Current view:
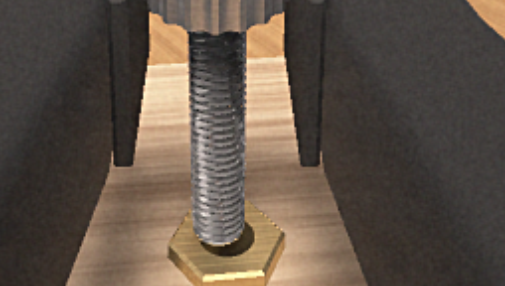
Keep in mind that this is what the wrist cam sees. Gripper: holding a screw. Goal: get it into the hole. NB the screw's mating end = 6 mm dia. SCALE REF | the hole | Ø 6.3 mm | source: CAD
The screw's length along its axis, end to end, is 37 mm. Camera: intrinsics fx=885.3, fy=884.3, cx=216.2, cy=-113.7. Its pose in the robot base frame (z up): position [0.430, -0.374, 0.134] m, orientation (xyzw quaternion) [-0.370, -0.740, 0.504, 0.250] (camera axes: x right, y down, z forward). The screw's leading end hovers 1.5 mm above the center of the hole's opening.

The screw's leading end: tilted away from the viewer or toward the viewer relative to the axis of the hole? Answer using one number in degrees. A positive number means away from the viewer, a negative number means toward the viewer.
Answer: 5
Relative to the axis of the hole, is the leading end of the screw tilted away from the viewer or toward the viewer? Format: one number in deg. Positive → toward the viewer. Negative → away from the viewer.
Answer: -5
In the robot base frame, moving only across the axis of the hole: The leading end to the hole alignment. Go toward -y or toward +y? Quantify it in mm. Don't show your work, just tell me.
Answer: 0.8 mm +y
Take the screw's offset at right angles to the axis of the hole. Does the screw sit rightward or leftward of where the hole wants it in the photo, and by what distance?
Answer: Leftward, 1.0 mm
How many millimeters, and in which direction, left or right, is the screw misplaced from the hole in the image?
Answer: 1.0 mm, left
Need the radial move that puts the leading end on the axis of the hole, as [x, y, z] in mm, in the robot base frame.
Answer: [-0.6, 0.8, 0.0]
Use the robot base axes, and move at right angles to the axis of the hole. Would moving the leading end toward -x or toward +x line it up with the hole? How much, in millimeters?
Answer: 0.6 mm -x
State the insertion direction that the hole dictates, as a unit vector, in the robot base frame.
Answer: [0.00, 0.00, -1.00]
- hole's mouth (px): (227, 235)
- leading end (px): (218, 225)
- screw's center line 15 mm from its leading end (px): (217, 122)
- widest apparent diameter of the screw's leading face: 51 px
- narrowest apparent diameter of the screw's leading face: 40 px
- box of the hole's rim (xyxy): [199, 216, 254, 257]
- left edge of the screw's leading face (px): (192, 225)
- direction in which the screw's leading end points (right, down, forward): [0.01, 0.90, 0.44]
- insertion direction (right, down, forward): [0.00, 0.93, 0.37]
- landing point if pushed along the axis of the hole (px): (218, 236)
